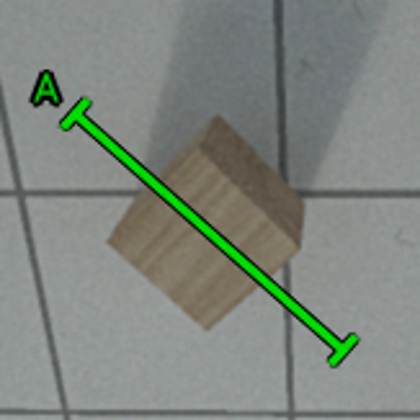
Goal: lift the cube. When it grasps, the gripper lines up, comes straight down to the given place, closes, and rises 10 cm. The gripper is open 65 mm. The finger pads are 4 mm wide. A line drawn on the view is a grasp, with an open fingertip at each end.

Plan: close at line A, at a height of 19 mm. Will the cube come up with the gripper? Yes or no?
Yes
